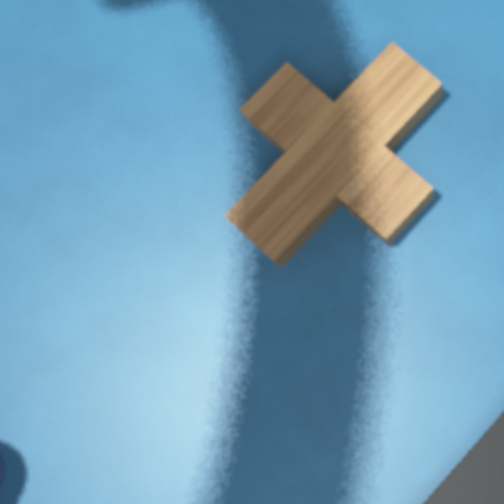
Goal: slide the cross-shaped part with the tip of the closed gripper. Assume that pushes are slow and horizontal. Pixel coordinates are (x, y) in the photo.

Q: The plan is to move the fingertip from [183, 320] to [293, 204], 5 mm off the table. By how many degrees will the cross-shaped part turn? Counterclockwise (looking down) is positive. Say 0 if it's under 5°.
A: 0
